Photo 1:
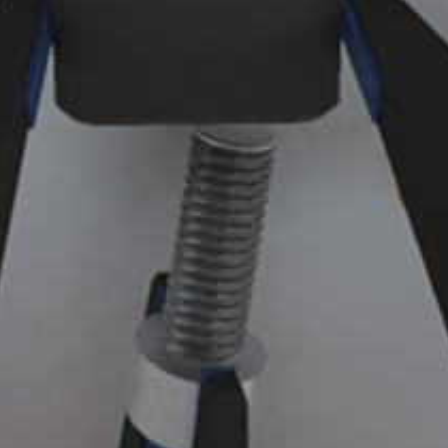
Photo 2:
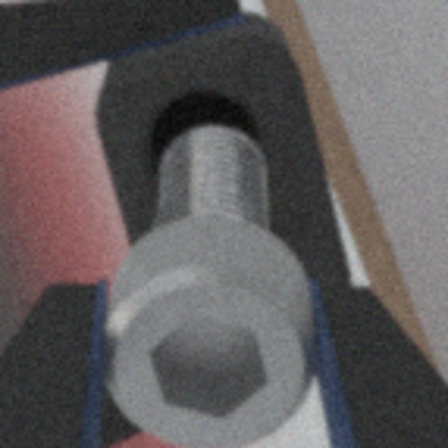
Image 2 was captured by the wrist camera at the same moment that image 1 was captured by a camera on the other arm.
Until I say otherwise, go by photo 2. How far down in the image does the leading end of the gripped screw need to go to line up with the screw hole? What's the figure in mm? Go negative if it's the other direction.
-1.6
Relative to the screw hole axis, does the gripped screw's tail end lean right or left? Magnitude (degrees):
1 degree left
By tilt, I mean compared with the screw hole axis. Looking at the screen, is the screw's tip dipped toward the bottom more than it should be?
No
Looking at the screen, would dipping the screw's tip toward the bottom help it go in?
Yes
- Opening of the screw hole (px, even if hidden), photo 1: (248, 93)
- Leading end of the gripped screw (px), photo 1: (235, 129)
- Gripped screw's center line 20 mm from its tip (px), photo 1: (213, 267)
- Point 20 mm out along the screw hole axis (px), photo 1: (248, 230)
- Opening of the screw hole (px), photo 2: (204, 148)
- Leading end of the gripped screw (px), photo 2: (212, 172)
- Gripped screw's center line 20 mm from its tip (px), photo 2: (211, 251)
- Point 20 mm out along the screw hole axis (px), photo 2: (207, 190)
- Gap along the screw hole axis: 5.3 mm
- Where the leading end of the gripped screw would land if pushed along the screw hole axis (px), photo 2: (212, 162)
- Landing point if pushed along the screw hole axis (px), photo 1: (235, 92)
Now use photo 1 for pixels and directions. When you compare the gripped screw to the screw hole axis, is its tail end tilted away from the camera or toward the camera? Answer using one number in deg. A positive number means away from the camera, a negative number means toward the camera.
-5
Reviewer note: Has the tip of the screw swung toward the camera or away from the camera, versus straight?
The tip has swung 5° away from the camera.
